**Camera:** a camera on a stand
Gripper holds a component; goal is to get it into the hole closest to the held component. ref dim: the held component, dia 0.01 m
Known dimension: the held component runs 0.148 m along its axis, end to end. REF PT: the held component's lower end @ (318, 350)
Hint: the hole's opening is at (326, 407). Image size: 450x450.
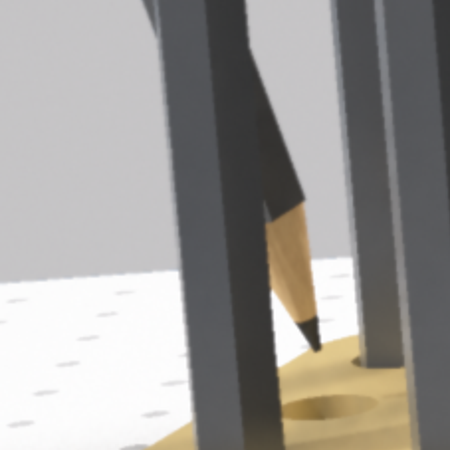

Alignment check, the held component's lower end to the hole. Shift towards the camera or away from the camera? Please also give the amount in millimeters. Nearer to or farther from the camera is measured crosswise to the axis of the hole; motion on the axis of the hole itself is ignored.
towards, 0.1 mm
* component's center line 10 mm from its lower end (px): (287, 269)
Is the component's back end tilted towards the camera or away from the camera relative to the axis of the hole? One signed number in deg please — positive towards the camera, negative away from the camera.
12
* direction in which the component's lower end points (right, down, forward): [0.31, 0.90, 0.30]
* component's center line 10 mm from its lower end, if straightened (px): (310, 259)
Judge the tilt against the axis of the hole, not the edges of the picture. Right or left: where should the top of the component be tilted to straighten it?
right
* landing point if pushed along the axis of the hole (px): (322, 407)
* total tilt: 19°
